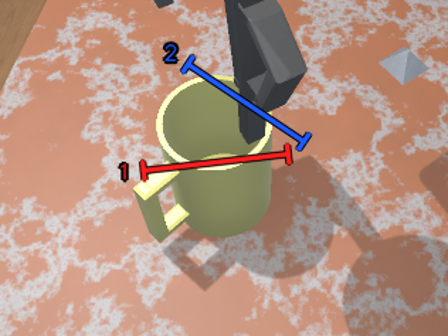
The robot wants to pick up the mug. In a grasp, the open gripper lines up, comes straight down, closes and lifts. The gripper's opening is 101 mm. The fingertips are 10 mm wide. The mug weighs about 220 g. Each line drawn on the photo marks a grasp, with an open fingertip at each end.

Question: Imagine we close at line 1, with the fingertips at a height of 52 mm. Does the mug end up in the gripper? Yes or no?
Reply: Yes
